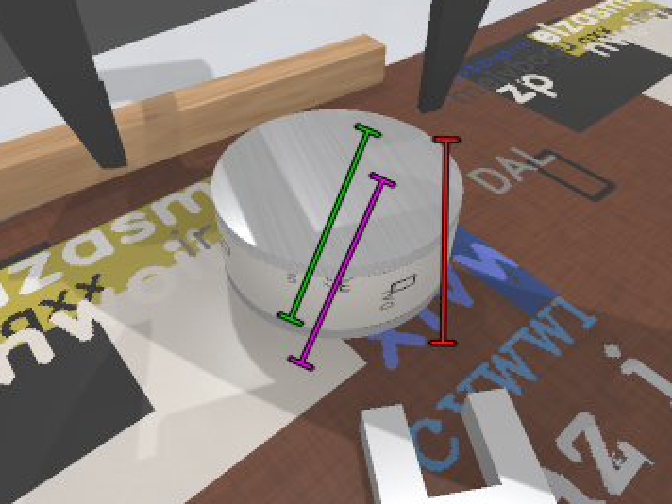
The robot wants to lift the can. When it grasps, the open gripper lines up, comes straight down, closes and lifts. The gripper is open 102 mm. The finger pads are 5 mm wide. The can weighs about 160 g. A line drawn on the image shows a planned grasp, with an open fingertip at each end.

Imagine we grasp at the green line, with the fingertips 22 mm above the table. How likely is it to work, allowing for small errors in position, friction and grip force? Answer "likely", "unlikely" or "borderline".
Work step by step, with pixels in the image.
Open fingertips: [290, 319] and [368, 130]
Way in: clear.
The fingers overlap it by 13 mm from their tips.
Width at the pads: 84 mm
Once gripped, the pads press on it head-on.
Weight: about 160 g
Center of mass: [336, 212], 3 mm horizontally from the middle of where it's gripped
The pads can hold that.
Answer: likely
